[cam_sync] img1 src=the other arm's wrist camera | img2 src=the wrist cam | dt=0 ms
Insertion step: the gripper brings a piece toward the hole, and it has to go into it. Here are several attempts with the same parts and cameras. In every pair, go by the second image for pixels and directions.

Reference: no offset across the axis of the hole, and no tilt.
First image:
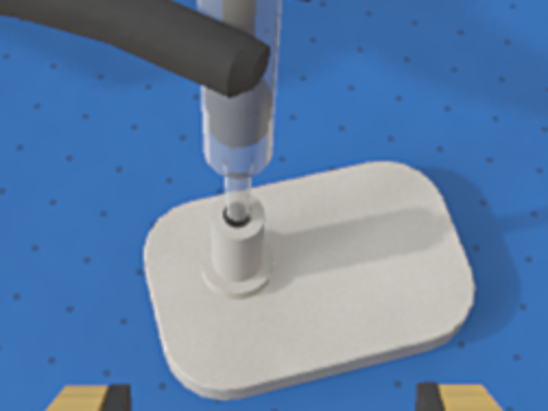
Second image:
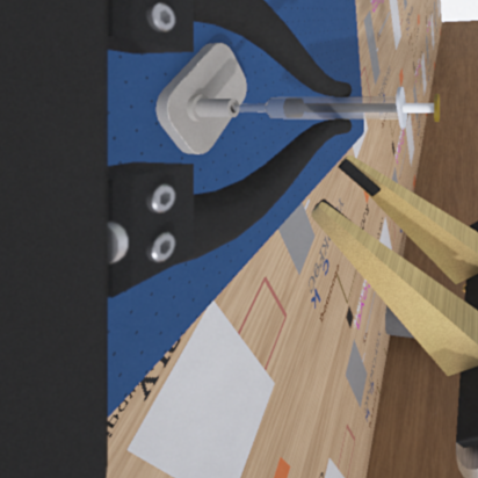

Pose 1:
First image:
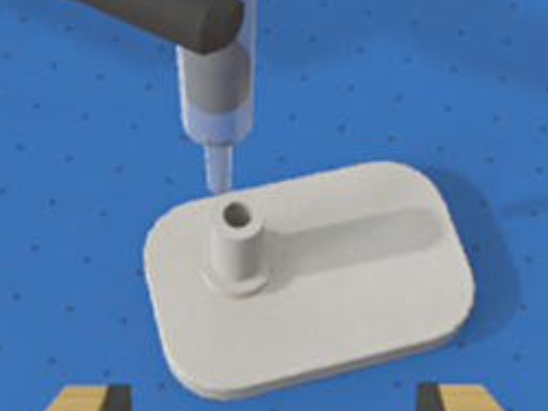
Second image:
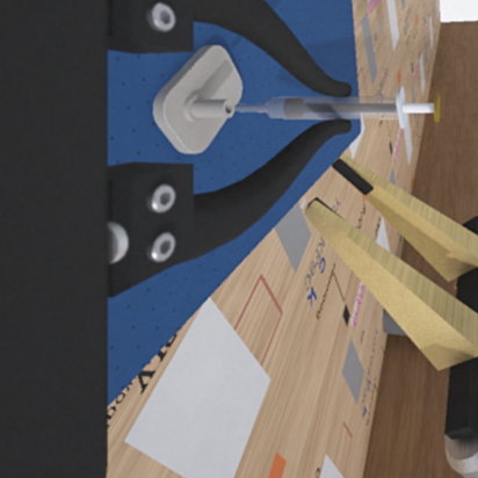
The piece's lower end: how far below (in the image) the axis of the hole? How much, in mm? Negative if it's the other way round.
-0.3
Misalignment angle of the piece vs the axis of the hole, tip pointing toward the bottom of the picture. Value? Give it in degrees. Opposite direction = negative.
0
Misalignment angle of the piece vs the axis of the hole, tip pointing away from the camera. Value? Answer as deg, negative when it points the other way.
0
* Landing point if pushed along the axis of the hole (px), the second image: (223,107)
